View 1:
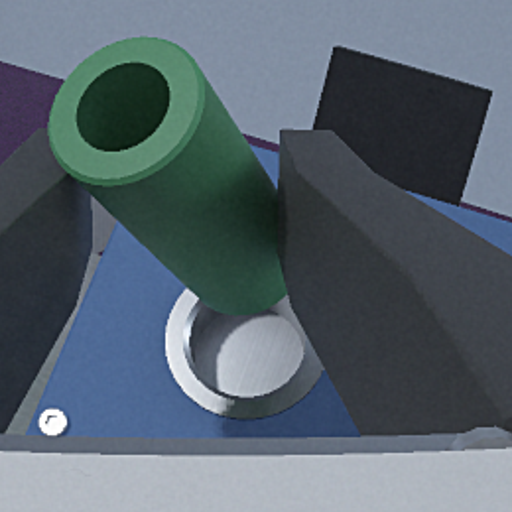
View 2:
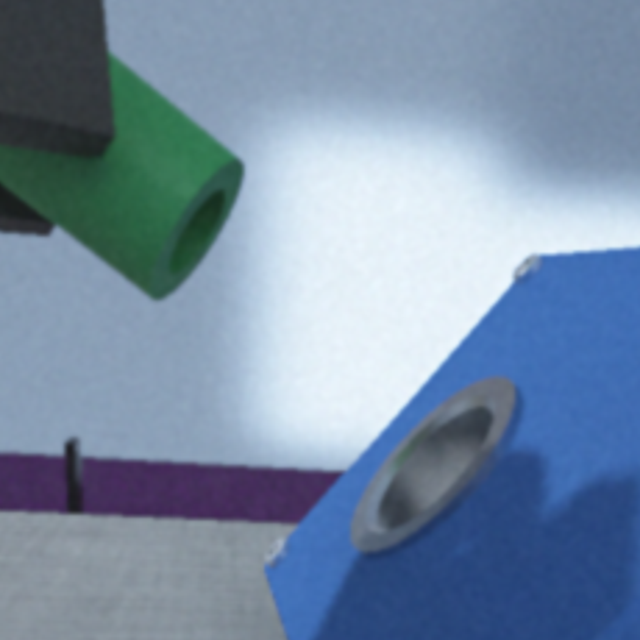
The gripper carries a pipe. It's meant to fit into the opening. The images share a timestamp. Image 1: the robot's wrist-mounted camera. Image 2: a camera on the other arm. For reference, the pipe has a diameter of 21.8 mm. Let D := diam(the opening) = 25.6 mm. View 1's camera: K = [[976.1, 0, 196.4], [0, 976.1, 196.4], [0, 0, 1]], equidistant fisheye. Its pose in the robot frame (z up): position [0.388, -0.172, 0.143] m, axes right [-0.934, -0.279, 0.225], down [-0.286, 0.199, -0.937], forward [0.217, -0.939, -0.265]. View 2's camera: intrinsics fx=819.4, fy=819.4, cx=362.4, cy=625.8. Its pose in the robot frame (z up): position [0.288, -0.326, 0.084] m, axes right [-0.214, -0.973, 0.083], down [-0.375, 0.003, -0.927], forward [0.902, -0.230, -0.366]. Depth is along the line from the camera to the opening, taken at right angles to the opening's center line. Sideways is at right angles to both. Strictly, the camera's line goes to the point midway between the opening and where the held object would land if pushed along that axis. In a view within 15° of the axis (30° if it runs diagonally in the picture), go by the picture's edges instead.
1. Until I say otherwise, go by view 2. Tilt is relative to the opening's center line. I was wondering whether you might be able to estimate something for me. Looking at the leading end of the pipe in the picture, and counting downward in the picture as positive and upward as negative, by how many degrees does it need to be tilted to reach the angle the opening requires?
+6°
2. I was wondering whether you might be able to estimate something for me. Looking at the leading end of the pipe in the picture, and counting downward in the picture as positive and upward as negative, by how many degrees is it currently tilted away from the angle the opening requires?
-6°
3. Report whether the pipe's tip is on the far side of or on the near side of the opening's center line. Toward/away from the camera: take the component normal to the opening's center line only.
near side
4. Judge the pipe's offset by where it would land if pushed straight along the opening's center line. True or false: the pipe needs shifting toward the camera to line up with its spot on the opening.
False
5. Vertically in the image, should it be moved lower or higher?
Lower
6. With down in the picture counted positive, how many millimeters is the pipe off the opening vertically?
-1 mm
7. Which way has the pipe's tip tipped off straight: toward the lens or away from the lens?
Toward the lens, by 14°.
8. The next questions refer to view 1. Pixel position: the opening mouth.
(247, 338)
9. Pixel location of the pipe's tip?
(244, 255)
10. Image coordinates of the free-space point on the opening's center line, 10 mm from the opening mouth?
(245, 324)
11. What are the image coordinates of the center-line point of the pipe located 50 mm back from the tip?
(131, 116)
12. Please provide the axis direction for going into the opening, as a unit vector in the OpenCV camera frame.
[0.08, 0.42, 0.90]
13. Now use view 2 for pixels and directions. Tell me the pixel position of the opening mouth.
(427, 462)
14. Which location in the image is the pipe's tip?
(197, 232)
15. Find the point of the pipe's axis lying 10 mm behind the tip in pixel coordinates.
(136, 183)
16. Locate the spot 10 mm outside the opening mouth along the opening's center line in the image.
(383, 421)
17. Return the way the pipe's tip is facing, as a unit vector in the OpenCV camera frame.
[0.80, 0.58, 0.16]
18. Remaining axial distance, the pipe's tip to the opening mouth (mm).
47 mm
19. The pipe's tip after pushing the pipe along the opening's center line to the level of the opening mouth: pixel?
(432, 459)
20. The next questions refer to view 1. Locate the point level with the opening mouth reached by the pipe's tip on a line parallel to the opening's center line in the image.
(252, 335)
